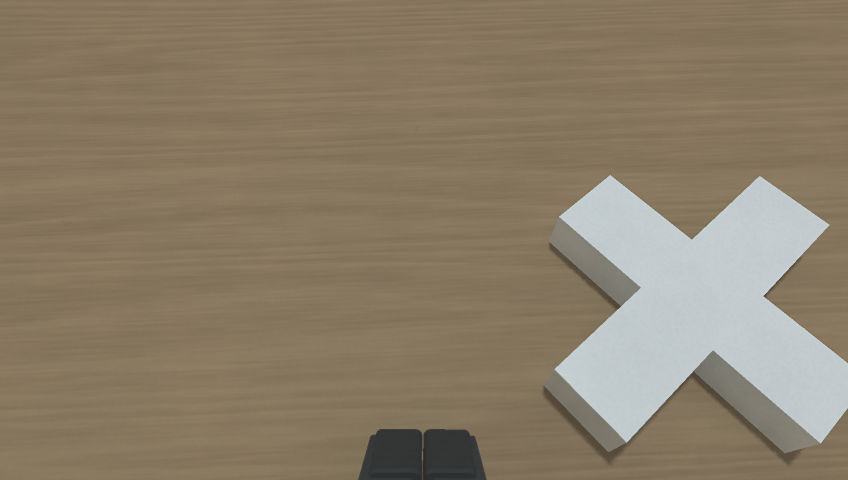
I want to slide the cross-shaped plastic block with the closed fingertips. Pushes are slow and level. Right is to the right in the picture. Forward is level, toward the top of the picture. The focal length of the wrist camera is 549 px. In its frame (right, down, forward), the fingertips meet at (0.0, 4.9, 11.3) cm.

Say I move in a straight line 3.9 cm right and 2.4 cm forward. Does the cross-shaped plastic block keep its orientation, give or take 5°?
Yes

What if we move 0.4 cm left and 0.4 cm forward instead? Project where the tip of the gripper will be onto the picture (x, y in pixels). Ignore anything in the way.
(402, 457)

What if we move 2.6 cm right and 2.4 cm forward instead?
(537, 365)
